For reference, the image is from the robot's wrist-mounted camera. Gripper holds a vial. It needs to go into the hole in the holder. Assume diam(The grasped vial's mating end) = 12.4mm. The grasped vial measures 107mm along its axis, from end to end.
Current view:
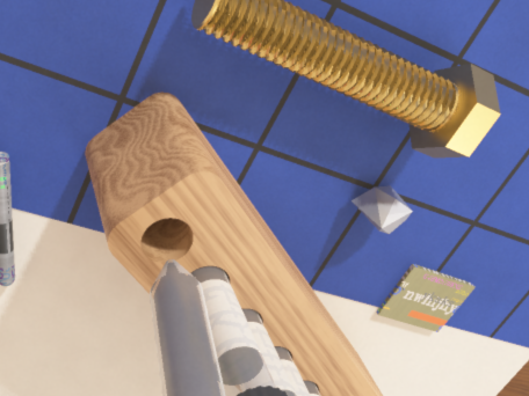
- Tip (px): x=171, y=264
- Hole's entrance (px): x=167, y=240
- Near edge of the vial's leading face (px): x=169, y=259
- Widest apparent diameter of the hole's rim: 54 px
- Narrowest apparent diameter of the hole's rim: 43 px
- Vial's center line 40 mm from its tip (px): x=191, y=384
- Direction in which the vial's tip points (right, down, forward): [-0.10, -0.65, 0.76]
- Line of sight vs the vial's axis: 38°
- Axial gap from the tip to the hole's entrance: 10 mm
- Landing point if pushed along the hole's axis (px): x=163, y=242
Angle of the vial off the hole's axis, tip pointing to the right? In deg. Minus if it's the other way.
6
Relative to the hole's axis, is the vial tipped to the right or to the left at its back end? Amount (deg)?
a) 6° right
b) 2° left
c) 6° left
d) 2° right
c
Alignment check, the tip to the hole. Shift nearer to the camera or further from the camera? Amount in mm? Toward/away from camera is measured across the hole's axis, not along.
0 mm
